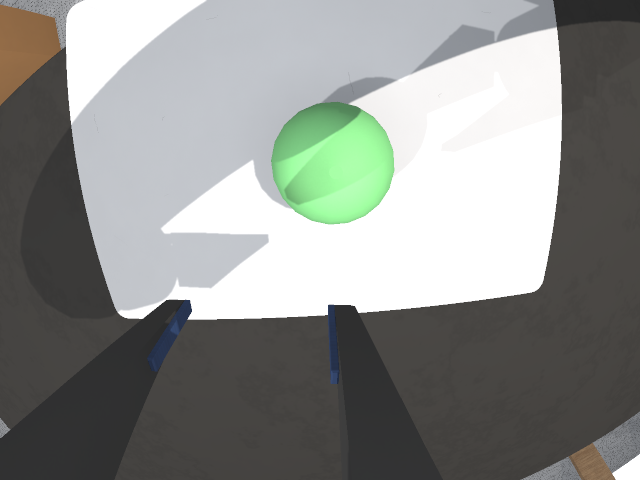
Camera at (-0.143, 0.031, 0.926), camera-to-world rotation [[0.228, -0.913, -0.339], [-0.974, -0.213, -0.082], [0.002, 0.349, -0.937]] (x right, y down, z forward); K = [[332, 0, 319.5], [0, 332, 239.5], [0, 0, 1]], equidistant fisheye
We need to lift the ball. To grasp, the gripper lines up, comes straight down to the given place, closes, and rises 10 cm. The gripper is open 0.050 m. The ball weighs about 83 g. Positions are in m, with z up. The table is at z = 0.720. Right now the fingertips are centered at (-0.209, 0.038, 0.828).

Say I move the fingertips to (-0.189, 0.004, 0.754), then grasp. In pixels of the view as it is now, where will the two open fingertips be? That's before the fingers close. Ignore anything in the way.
(302, 217) and (393, 218)

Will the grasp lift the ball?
No.
